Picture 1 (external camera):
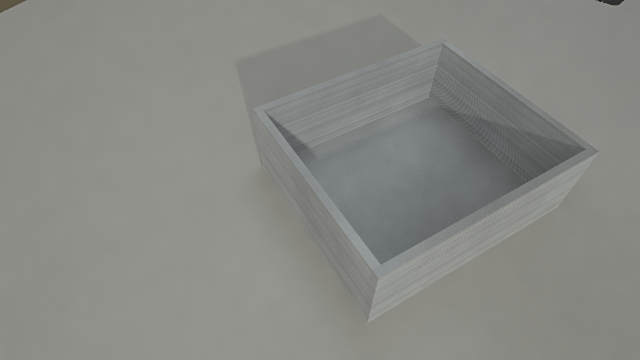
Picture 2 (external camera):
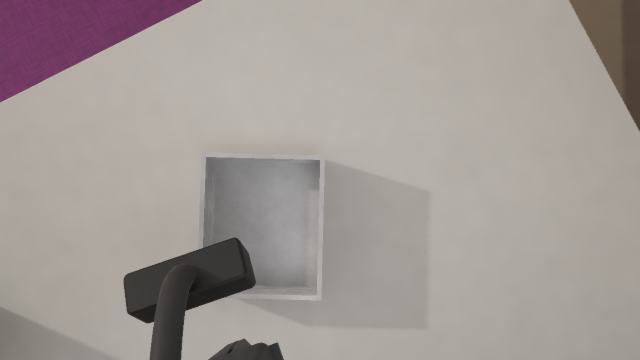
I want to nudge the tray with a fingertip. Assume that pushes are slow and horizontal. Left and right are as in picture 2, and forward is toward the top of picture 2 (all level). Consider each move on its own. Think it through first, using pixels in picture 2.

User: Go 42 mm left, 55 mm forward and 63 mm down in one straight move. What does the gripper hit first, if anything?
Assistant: Path of the gripper's tip: [237, 344] to [202, 260]
Height above the table: 88 mm to 25 mm
After 70 mm, a finger hits the tray at [201, 279].
Answer: The tray

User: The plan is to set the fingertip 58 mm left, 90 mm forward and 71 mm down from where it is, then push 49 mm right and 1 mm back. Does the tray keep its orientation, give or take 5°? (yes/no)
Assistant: Center of mass: [264, 224]
Path: [186, 220] to [240, 221]
Looking along the push, its line passes 2 mm left of the center of mass.
That leaves almost no lever to turn it.
Answer: yes

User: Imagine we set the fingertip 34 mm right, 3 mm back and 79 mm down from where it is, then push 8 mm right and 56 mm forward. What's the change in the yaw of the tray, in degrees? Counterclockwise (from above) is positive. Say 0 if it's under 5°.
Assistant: Center of mass: [264, 224]
Path: [289, 321] to [298, 259]
Looking along the push, its line passes 34 mm right of the center of mass.
Pushing on the right turns it counterclockwise.
Answer: 18
